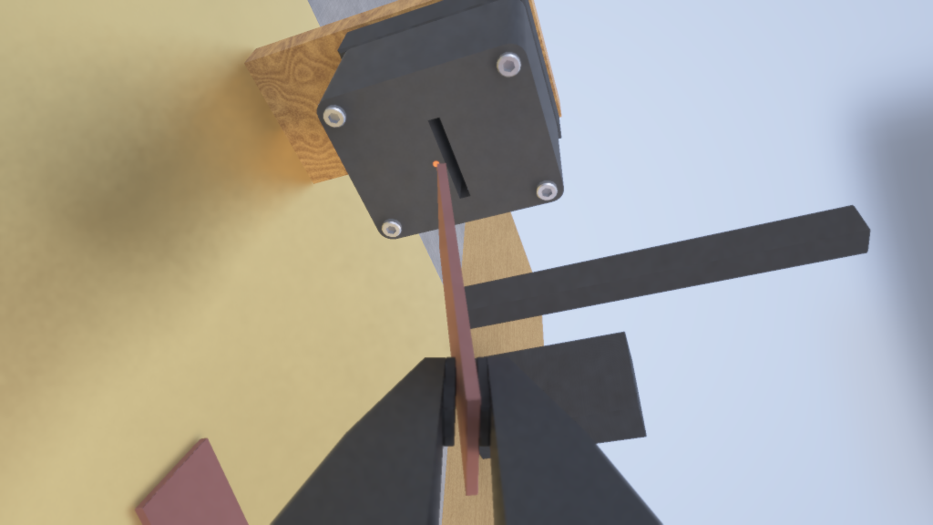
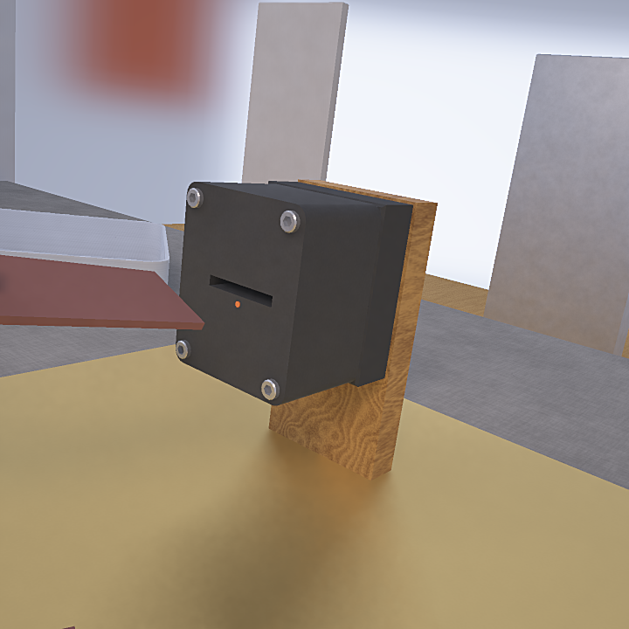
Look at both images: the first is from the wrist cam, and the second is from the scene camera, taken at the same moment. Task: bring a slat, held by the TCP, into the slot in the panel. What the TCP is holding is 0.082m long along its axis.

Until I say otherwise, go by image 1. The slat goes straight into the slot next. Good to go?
Not yet. Swing the slat's back end 8° left and 4° away from the camera, pivoting on its tip. Roll it 19° counterclockwise, as seen from its back end. Then guide it straight in.
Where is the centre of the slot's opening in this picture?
(450, 159)
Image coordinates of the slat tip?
(442, 207)
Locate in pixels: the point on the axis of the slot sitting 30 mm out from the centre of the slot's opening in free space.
(441, 216)
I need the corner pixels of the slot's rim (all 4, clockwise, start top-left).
(427, 120), (439, 117), (470, 196), (459, 198)
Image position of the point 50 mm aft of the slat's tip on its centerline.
(457, 328)
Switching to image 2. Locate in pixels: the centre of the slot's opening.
(239, 290)
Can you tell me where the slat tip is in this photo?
(177, 299)
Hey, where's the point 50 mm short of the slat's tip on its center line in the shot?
(18, 288)
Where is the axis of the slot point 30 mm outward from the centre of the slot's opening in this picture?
(166, 300)
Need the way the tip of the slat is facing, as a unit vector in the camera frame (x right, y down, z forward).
[0.62, 0.02, 0.79]
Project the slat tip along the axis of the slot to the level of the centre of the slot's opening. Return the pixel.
(239, 291)
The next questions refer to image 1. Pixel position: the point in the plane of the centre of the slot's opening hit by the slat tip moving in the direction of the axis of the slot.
(449, 160)
